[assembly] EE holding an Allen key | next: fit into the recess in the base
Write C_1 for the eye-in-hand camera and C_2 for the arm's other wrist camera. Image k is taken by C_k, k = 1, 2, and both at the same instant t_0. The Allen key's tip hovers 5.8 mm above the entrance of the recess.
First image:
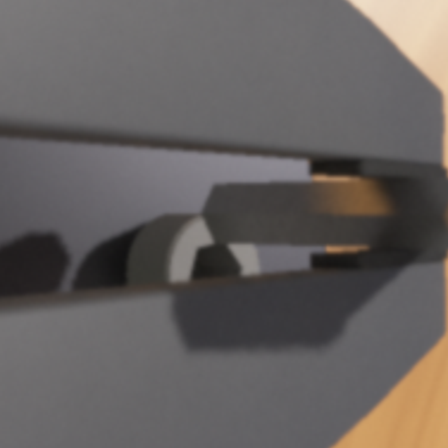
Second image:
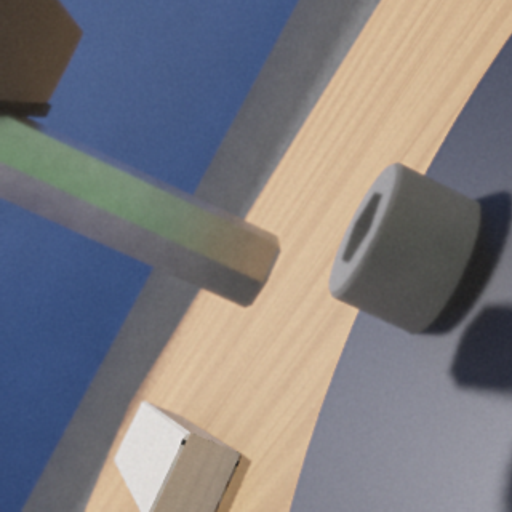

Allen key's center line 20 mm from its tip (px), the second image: (31, 164)
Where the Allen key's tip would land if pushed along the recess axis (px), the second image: (329, 302)
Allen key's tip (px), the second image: (266, 273)
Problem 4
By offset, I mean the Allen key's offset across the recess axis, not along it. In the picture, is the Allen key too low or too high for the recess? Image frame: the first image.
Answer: It's too high in the picture.
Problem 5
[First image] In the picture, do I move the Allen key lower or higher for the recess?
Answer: Move it lower in the picture.
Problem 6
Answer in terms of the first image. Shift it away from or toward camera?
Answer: Away
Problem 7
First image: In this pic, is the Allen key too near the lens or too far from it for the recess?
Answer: Too near
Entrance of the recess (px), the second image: (361, 227)
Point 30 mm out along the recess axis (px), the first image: (416, 285)
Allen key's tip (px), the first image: (224, 213)
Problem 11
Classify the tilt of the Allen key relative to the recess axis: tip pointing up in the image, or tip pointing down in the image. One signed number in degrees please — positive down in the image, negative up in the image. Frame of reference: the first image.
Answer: -0.3
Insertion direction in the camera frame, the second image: [0.85, 0.45, 0.27]
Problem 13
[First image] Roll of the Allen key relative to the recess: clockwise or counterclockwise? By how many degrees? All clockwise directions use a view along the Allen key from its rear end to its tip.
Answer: Clockwise, 9.7°
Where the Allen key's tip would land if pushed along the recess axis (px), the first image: (192, 213)
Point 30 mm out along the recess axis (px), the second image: (24, 64)
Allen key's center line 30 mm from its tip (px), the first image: (441, 213)
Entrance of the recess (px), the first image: (215, 275)
